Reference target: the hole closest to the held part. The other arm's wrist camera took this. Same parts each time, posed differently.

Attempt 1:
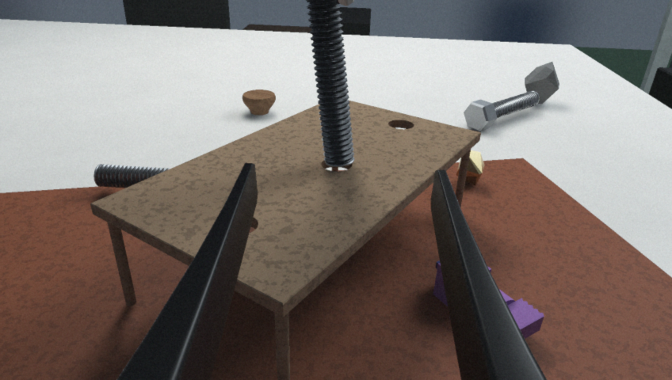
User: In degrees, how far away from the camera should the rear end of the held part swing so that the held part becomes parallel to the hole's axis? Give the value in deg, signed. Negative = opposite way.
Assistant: -2
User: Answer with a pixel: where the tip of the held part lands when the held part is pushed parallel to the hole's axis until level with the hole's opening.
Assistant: (339, 165)
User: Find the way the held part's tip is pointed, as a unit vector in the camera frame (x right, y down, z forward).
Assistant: [0.09, 0.89, 0.44]

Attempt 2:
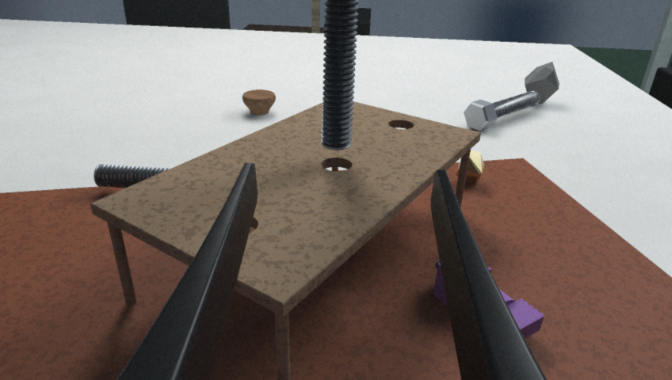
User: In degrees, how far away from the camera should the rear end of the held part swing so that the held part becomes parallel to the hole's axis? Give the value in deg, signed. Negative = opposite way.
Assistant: 0
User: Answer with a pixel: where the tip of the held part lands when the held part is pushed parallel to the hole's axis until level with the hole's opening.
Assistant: (335, 162)
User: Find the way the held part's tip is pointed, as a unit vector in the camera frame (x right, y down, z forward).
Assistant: [-0.04, 0.88, 0.48]

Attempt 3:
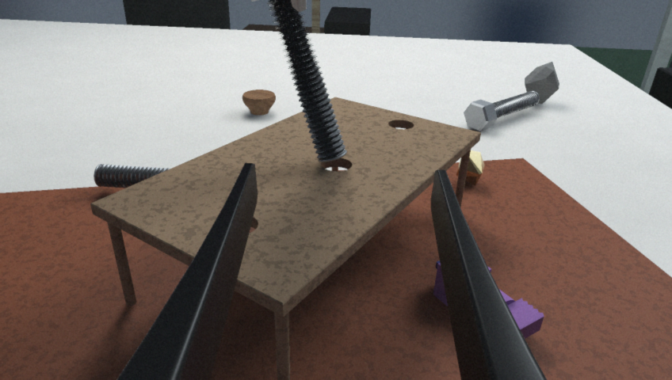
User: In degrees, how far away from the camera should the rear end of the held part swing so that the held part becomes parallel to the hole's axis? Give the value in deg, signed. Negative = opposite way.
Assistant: -10
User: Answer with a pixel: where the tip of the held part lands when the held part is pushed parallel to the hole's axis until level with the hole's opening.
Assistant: (332, 165)
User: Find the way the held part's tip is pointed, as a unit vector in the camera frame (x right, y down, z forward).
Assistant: [0.29, 0.91, 0.31]

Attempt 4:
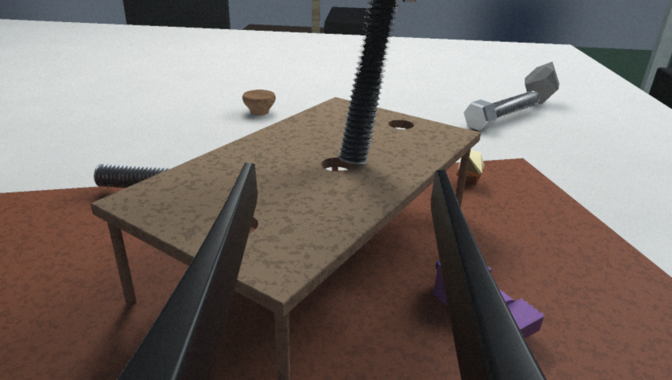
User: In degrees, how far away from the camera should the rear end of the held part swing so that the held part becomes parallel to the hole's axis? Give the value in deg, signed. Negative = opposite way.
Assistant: -11
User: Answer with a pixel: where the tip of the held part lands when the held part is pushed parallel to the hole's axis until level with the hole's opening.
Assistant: (352, 164)
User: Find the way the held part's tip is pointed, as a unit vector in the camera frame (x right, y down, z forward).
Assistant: [-0.18, 0.94, 0.29]
